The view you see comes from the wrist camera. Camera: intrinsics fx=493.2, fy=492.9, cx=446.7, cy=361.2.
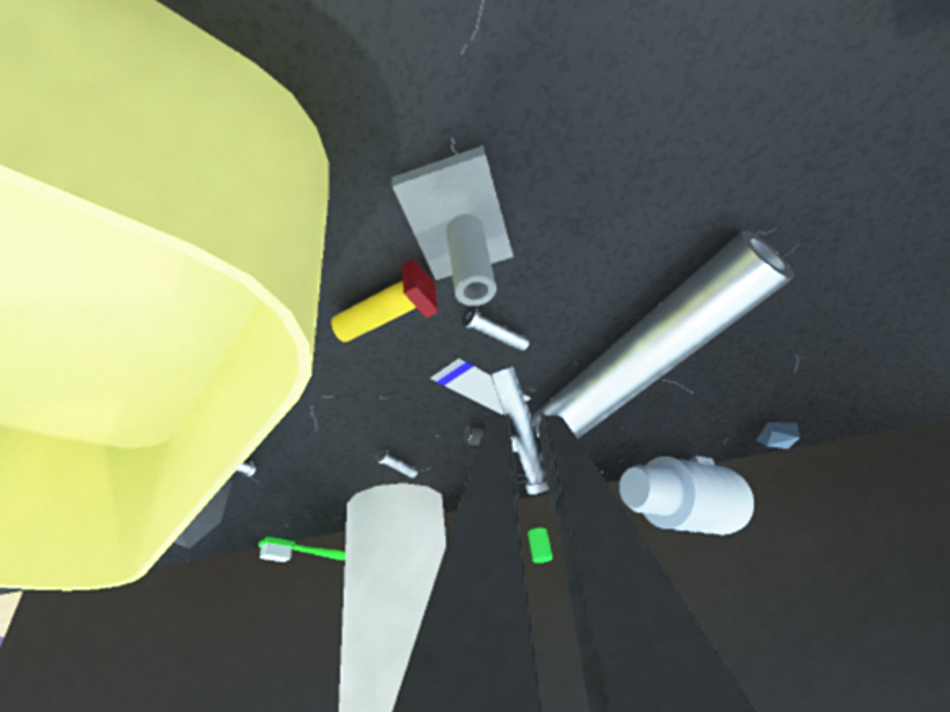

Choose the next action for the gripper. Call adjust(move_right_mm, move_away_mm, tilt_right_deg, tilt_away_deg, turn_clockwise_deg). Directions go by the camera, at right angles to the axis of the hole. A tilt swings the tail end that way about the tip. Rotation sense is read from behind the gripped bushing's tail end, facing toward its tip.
adjust(-2.9, -1.9, -9, -33, 0)
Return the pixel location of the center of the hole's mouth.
(475, 292)
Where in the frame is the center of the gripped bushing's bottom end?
(501, 371)
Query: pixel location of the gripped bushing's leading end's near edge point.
(502, 370)
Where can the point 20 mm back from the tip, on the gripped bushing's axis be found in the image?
(527, 443)
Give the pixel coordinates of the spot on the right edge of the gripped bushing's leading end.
(512, 367)
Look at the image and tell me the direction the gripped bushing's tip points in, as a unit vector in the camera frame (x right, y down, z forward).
[-0.33, -0.94, 0.10]
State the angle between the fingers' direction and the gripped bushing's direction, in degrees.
45
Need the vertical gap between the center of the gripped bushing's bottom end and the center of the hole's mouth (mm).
29
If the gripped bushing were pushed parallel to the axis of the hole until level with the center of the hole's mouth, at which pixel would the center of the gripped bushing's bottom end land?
(486, 294)
